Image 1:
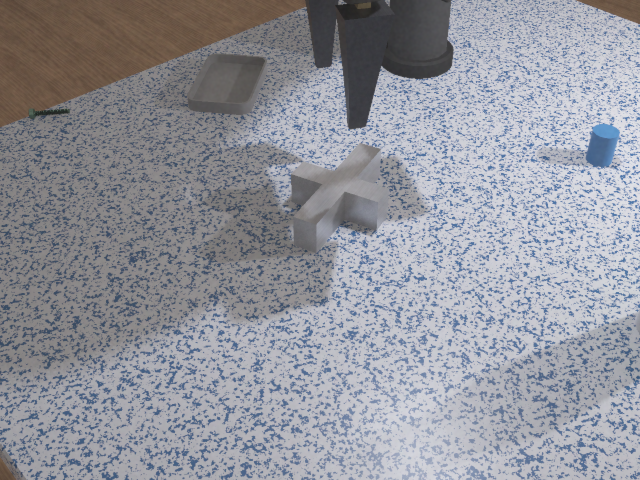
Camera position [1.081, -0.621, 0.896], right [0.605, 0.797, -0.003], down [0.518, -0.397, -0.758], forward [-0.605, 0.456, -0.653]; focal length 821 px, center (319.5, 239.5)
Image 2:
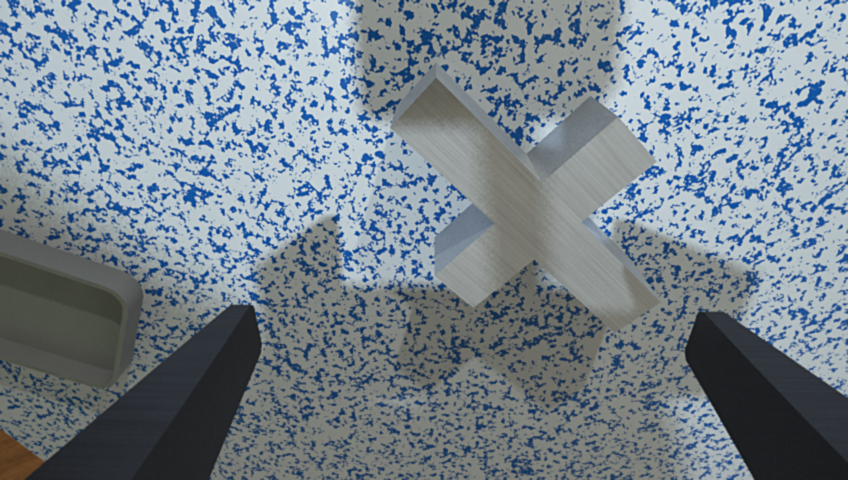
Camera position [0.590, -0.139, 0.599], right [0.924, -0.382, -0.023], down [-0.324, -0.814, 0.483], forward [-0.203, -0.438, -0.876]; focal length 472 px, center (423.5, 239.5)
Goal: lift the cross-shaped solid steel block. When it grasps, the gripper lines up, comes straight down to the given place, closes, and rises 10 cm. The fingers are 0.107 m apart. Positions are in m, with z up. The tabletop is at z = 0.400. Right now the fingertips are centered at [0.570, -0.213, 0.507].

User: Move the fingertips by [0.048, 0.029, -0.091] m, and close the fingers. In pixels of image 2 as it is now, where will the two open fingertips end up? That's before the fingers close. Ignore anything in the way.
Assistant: [406, 72] and [698, 74]

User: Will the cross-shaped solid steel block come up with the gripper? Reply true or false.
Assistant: false

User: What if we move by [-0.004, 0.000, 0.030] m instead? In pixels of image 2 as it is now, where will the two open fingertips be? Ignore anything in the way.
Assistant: [191, 430] and [746, 441]

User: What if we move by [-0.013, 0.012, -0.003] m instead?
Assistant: [194, 297] and [624, 304]
